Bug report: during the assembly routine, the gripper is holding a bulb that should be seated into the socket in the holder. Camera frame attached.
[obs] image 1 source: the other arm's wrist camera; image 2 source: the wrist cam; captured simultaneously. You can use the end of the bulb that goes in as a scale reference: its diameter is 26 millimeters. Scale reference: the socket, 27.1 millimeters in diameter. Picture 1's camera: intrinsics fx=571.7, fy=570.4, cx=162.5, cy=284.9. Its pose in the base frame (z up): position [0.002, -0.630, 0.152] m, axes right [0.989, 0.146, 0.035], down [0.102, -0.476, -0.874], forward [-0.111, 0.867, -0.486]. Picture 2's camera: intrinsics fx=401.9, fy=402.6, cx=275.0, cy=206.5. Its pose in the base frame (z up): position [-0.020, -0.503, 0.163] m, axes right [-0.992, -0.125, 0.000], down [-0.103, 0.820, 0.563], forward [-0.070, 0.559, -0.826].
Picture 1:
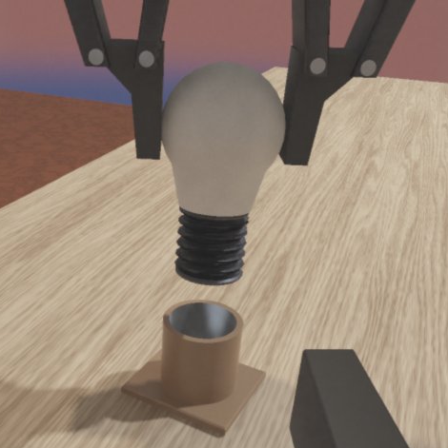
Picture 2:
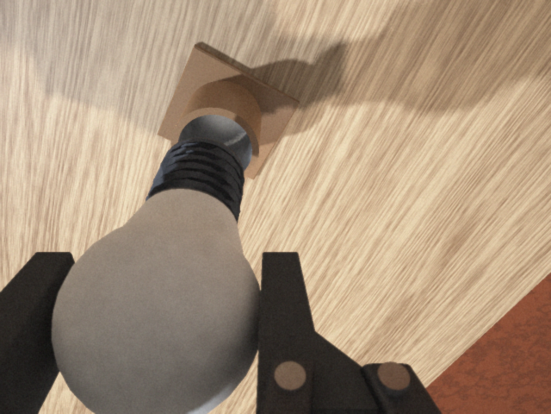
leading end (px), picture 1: [208, 273]
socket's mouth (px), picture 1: [203, 319]
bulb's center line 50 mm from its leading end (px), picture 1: [221, 137]
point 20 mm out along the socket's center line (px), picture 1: [206, 276]
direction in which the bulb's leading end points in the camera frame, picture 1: [-0.06, 0.92, 0.39]
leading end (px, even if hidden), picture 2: [204, 171]
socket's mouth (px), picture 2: [215, 150]
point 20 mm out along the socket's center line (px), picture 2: [207, 177]
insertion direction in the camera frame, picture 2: [0.00, -0.56, 0.83]
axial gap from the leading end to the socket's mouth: 23.5 mm
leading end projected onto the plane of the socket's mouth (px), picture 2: [213, 139]
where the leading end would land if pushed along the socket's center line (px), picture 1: [203, 325]
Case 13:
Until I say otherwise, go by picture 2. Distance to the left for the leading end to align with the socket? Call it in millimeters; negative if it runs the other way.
-1.5
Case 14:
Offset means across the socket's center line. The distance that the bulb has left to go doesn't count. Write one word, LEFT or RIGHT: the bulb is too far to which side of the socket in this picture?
LEFT
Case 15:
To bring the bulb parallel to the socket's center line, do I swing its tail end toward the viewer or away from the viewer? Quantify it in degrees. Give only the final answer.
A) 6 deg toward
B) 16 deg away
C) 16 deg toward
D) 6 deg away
A
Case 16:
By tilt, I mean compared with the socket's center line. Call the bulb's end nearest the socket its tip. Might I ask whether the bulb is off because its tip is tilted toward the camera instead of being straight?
Yes
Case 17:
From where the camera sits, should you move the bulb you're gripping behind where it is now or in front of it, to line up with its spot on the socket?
Behind
